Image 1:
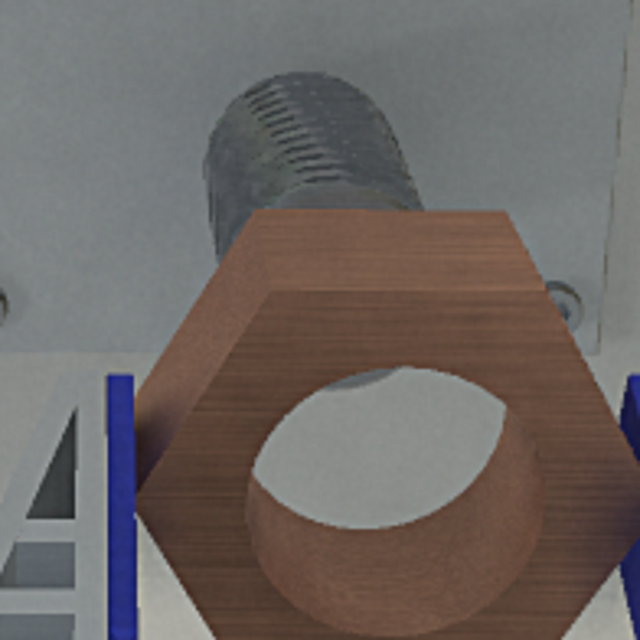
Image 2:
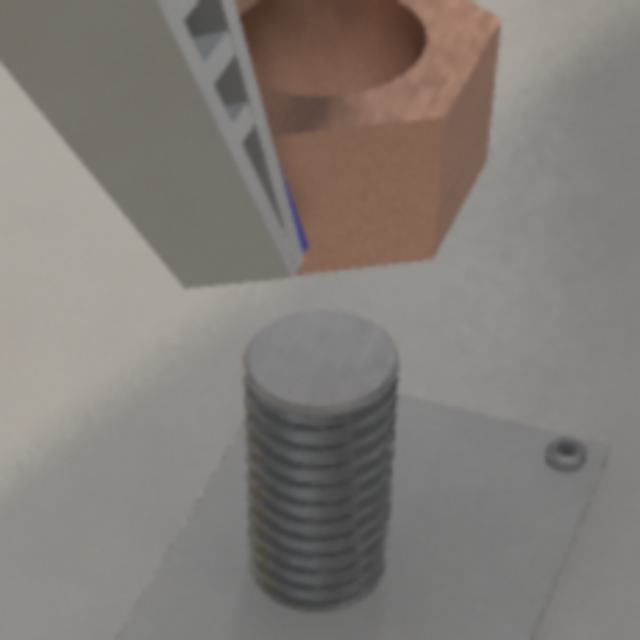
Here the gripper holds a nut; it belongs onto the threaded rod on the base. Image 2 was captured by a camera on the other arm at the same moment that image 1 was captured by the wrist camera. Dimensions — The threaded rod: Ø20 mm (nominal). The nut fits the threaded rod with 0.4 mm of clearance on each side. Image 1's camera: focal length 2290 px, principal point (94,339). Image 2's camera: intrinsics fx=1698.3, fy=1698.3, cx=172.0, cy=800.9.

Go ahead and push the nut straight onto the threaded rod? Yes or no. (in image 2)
Yes. It's lined up and straight, so guide it straight on.
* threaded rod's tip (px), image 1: (335,291)
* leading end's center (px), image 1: (369,407)
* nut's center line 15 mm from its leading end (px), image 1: (392,493)
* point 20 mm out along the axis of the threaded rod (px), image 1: (360,382)
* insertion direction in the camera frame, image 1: [0.00, -0.38, 0.93]
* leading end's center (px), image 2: (323,182)
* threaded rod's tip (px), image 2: (321,356)
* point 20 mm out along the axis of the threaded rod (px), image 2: (323,217)
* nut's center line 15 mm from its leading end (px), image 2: (325,57)
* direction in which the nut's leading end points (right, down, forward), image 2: [0.06, 0.58, 0.81]
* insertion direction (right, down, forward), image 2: [0.06, 0.58, 0.81]
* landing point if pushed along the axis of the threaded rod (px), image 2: (320,357)
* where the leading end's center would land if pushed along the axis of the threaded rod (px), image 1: (337,292)
